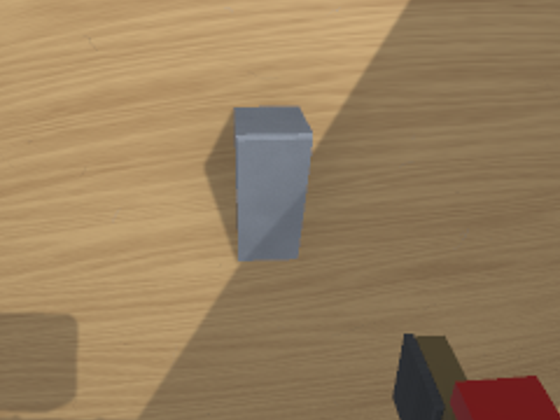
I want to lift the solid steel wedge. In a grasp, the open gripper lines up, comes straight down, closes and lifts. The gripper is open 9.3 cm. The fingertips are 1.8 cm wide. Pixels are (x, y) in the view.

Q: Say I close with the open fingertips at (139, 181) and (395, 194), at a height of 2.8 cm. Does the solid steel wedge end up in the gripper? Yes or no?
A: Yes
